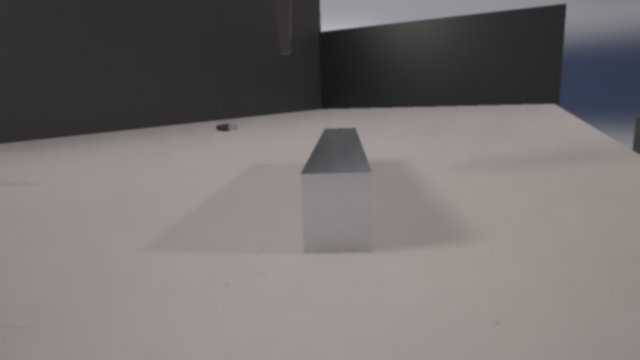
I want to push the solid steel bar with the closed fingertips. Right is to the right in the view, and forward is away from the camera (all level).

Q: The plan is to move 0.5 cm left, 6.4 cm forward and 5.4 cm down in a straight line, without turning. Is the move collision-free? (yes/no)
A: yes
